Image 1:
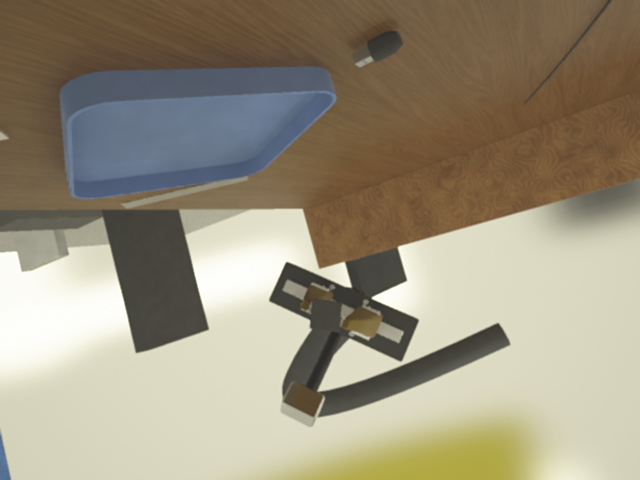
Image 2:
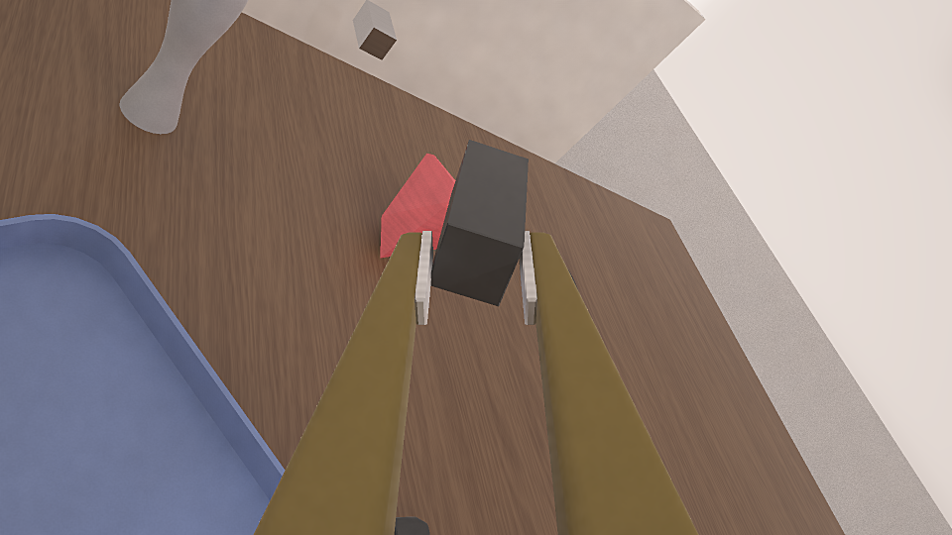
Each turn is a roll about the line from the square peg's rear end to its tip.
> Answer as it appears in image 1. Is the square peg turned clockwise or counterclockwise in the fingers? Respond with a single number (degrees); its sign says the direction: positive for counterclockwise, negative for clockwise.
17.4

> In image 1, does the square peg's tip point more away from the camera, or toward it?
Toward

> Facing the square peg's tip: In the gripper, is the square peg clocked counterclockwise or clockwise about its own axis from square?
Counterclockwise
